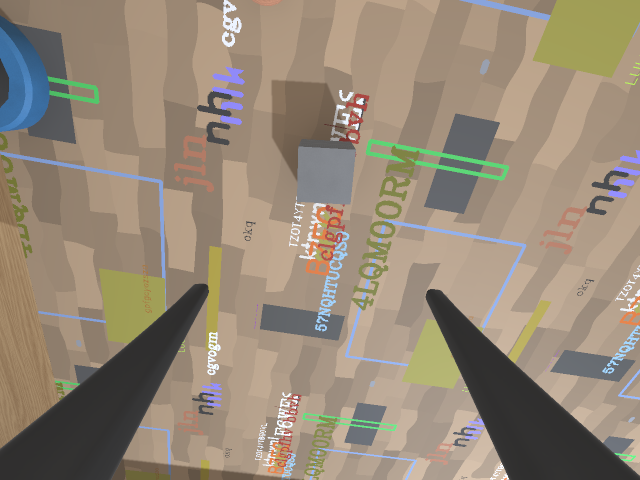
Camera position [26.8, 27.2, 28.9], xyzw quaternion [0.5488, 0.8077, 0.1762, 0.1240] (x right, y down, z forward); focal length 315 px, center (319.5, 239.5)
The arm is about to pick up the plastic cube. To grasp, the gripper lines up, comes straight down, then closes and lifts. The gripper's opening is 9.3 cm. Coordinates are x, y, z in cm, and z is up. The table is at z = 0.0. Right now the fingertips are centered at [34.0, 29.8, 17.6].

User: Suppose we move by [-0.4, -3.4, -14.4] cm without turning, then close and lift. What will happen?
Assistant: A finger hits the plastic cube on the way in.

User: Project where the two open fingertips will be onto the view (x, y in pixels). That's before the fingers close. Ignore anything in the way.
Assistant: [226, 173] and [340, 176]

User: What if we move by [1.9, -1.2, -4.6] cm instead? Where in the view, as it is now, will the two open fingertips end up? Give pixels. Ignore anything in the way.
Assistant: [206, 264] and [367, 268]

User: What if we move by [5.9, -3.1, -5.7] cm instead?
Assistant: [169, 295] and [313, 299]

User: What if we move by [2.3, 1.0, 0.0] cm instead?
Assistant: [218, 334] and [420, 339]

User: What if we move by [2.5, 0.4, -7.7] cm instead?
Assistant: [243, 256] and [379, 260]
